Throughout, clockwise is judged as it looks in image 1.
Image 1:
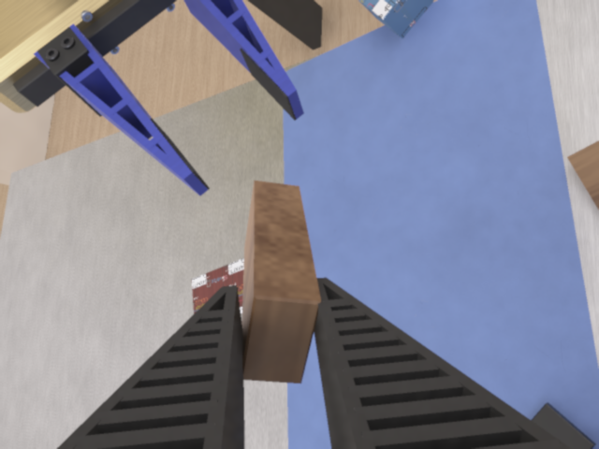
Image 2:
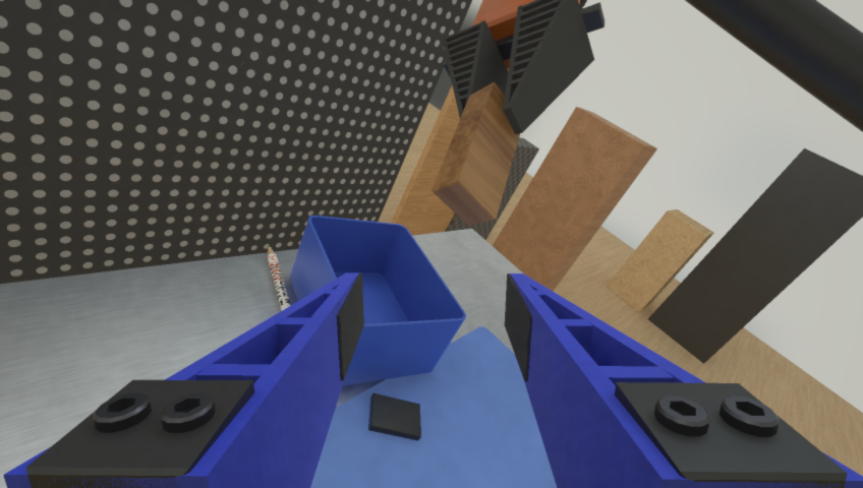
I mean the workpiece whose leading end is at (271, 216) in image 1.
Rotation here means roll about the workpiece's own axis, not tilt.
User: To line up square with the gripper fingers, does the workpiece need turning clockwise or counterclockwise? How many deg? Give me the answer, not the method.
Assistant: counterclockwise, 12°
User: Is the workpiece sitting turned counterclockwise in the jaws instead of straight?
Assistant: no
